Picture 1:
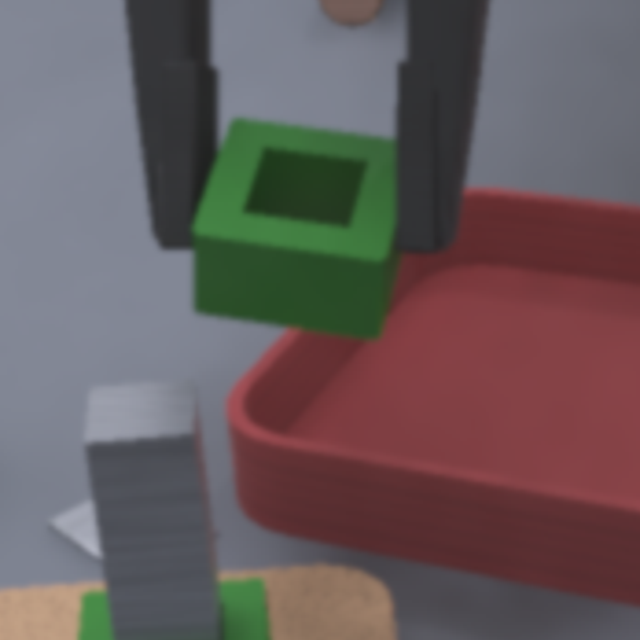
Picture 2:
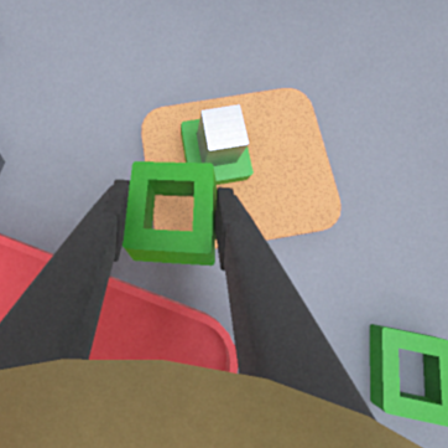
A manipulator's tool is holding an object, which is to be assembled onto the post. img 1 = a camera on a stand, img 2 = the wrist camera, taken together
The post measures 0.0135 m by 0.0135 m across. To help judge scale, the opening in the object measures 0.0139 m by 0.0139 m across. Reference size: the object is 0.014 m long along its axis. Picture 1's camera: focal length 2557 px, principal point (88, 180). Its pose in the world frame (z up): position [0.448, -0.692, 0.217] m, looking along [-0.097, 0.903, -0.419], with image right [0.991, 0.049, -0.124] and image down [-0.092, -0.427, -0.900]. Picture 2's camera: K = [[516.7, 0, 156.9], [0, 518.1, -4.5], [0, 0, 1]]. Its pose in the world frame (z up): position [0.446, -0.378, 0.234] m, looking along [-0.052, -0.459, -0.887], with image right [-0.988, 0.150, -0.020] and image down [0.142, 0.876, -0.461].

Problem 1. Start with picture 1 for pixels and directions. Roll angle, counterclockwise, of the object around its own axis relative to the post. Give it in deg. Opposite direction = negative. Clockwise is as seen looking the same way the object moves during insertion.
-13

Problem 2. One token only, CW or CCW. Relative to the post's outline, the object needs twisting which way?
CCW

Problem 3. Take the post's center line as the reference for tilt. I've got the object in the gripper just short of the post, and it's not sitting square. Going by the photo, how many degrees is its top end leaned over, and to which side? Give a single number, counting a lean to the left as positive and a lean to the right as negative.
-5°

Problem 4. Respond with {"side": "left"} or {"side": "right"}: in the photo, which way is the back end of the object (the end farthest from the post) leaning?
{"side": "right"}

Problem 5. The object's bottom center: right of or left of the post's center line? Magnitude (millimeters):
22.9 mm right

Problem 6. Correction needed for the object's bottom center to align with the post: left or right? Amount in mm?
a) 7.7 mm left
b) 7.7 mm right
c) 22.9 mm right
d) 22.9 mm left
d

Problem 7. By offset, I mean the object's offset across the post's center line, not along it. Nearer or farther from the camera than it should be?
farther

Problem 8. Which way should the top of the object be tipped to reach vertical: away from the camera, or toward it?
away

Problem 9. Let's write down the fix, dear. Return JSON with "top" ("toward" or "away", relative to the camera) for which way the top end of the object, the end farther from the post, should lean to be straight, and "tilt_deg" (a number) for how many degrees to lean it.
{"top": "away", "tilt_deg": 14}
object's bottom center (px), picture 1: (303, 267)
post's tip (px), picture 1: (140, 410)
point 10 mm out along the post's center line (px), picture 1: (131, 340)
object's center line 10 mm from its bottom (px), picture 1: (305, 209)
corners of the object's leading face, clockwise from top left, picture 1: (231, 196), (411, 221), (380, 343), (190, 314)
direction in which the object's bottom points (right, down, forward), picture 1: [0.03, 0.78, 0.63]
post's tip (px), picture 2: (224, 127)
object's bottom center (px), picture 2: (175, 219)
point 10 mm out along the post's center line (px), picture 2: (227, 119)
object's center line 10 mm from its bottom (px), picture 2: (171, 208)
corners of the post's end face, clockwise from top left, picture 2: (201, 110), (239, 104), (248, 143), (209, 150)
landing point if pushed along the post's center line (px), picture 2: (175, 220)
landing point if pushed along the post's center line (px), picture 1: (306, 296)

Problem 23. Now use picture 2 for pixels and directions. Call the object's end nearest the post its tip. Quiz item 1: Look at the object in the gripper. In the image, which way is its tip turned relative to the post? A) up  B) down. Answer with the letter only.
B

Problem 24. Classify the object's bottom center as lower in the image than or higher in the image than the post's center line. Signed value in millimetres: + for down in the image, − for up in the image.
29.2

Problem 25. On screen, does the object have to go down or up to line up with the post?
Up
